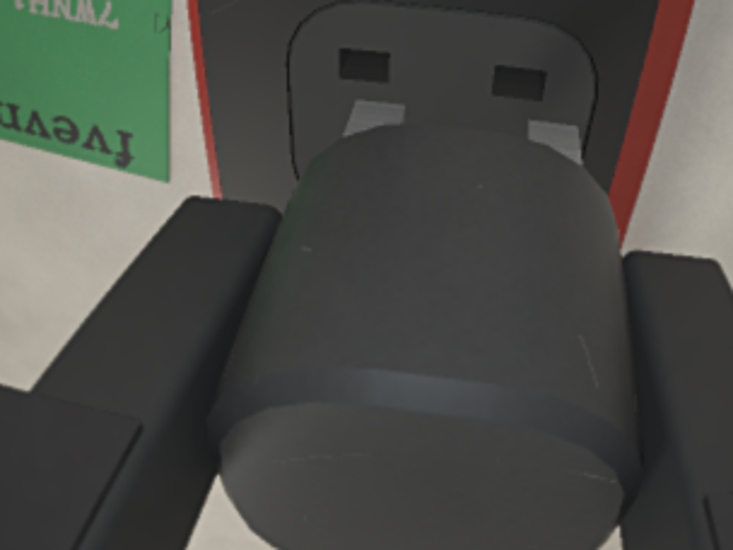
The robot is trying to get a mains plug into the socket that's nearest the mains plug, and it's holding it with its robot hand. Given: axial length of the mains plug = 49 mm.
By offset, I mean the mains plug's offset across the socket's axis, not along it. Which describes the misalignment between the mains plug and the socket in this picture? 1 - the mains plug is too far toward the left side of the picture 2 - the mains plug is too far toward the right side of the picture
2
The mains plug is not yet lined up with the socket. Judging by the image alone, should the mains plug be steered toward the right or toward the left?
Toward the left
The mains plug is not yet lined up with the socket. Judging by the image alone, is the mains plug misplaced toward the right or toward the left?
Toward the right
